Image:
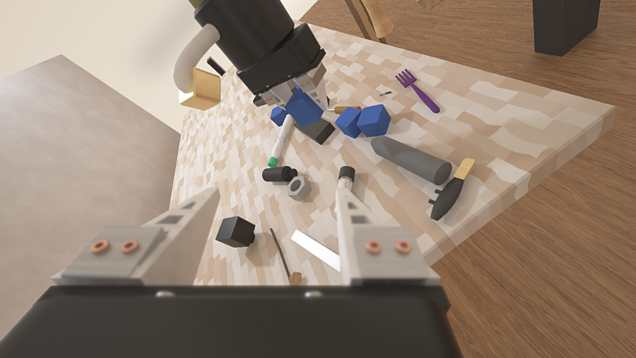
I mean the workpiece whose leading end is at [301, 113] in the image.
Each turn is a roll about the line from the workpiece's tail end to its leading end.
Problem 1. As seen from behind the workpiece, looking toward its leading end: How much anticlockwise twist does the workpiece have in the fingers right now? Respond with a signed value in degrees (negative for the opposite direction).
-5

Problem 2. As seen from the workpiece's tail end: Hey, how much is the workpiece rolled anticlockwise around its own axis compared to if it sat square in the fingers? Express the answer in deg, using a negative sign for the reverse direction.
-5

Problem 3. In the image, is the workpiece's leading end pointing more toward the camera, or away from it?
Toward
